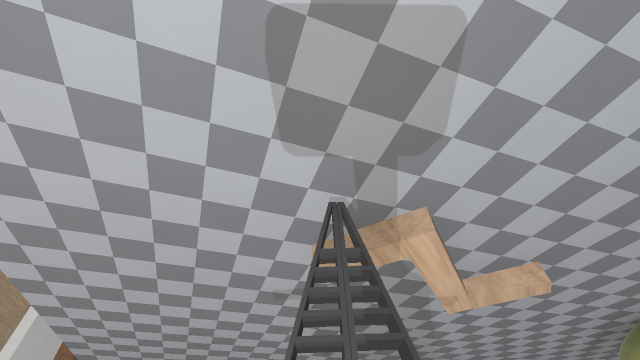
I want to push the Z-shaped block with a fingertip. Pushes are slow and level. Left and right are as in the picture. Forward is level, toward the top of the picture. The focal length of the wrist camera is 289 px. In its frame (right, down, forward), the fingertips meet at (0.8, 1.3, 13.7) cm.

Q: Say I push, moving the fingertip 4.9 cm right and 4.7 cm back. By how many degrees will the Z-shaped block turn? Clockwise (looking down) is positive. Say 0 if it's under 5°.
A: 0
